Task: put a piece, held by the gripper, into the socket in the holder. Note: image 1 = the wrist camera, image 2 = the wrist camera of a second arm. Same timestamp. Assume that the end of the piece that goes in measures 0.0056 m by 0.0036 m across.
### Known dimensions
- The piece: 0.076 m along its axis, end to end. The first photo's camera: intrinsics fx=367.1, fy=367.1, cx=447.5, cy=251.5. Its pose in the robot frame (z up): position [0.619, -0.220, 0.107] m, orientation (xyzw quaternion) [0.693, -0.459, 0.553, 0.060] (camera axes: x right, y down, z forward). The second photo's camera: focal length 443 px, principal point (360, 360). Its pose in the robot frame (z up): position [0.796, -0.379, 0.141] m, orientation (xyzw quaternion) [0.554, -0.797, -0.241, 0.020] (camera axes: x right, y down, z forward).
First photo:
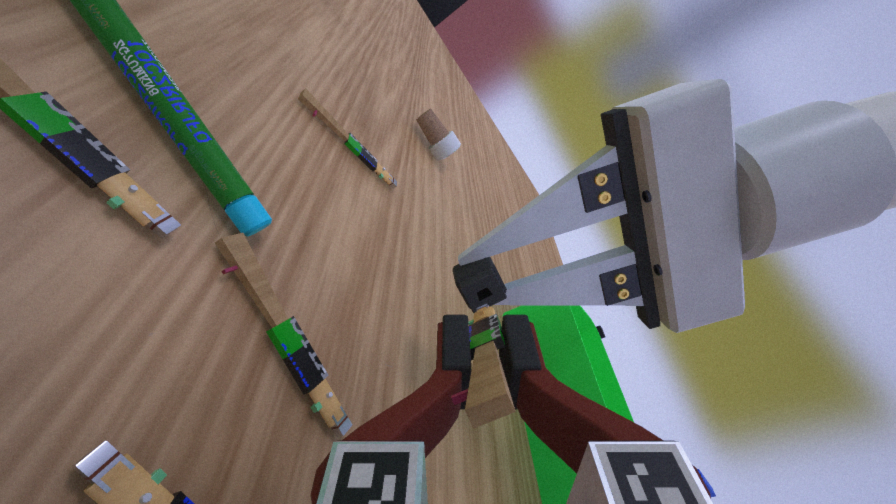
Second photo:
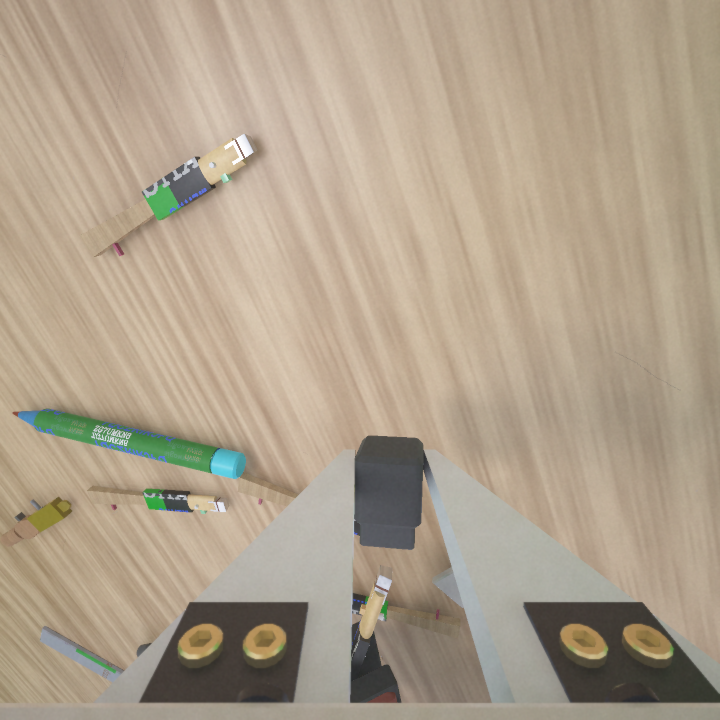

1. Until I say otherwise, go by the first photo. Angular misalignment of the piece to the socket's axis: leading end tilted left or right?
Right
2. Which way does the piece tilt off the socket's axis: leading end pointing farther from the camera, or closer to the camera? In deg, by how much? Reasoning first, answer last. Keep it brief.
If it were straight, the piece would be seen about 30° from end-on
It's seen about 14° from end-on
Its back end leans 30 - 14 = 16° closer to the camera, so its leading end points farther from the camera
Answer: Farther, 16°
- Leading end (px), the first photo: (483, 309)
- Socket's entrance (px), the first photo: (484, 293)
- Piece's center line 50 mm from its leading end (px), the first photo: (486, 357)
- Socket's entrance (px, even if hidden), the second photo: (388, 532)
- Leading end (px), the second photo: (386, 571)
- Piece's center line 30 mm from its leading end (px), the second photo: (355, 658)
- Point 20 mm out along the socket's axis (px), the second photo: (387, 600)
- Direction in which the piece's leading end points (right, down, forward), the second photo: [0.29, -0.94, -0.20]
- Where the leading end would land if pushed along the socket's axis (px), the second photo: (387, 527)
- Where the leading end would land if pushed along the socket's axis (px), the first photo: (478, 295)
